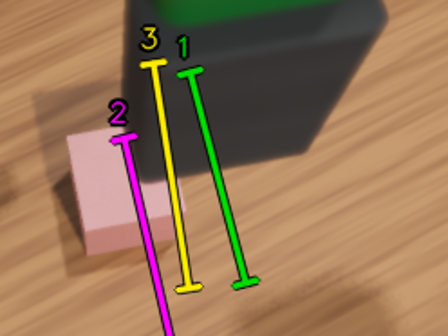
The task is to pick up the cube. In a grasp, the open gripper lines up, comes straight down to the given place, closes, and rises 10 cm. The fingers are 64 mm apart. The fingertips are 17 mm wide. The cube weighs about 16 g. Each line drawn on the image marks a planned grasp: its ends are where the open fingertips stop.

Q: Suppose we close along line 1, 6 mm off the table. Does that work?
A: No.
